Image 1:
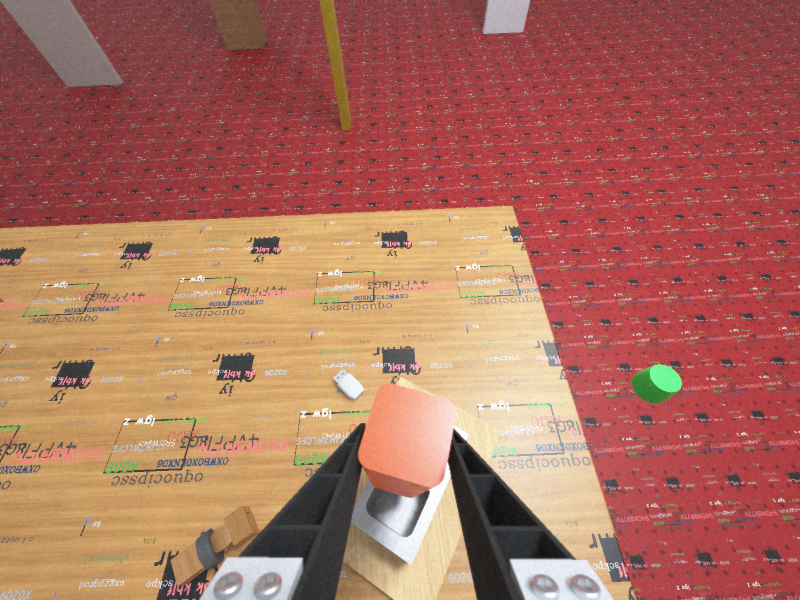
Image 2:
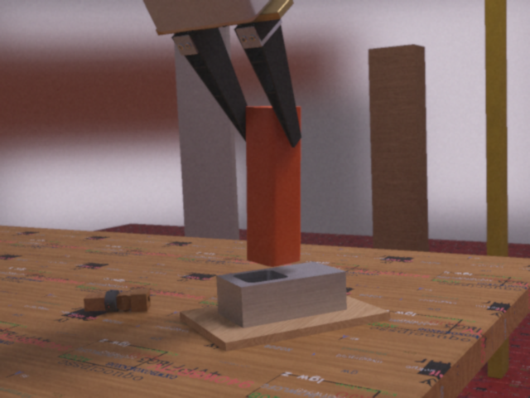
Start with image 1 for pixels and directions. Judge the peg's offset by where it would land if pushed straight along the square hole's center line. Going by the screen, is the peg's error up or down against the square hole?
The error is up on the screen.
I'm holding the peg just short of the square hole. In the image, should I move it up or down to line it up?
down
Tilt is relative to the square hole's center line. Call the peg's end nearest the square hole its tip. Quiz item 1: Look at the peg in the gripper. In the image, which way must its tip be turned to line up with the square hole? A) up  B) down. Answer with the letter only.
B
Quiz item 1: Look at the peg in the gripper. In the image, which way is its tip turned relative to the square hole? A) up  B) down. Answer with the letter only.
A
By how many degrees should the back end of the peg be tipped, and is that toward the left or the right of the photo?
4°, toward the left.
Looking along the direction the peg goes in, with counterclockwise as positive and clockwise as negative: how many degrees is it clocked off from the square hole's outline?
15°
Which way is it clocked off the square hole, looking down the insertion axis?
Counterclockwise
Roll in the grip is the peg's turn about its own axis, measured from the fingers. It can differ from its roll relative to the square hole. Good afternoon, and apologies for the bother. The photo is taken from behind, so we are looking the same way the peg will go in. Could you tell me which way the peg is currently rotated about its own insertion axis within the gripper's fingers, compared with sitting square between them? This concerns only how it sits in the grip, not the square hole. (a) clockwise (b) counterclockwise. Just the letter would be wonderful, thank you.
a
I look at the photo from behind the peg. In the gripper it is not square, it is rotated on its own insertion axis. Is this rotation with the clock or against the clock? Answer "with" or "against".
with
